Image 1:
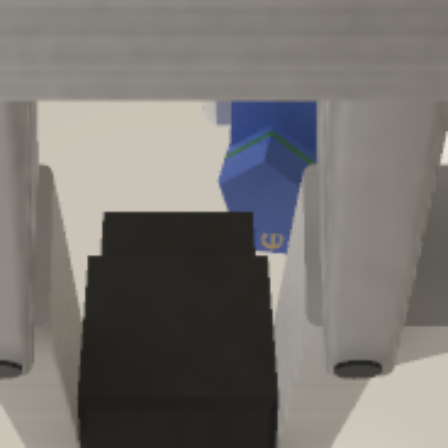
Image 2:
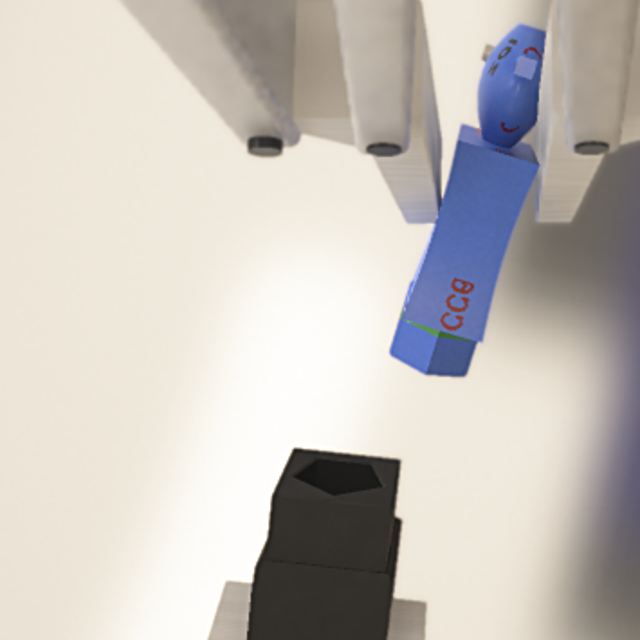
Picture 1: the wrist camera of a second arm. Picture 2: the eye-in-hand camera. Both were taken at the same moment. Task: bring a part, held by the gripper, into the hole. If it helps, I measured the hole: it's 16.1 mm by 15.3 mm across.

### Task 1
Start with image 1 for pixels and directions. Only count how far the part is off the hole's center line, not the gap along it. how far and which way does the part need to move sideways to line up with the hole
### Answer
13 mm left
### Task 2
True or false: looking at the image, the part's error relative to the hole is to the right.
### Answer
True
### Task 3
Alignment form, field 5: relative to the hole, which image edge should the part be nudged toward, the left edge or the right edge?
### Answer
Left edge
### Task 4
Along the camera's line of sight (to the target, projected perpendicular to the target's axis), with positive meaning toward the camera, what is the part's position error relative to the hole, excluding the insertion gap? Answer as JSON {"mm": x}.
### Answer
{"mm": -3}
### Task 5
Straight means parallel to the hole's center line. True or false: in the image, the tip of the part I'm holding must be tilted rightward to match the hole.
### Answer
True
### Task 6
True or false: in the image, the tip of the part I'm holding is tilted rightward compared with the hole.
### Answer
False
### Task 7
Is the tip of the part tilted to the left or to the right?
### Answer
The tip is tilted to the left.
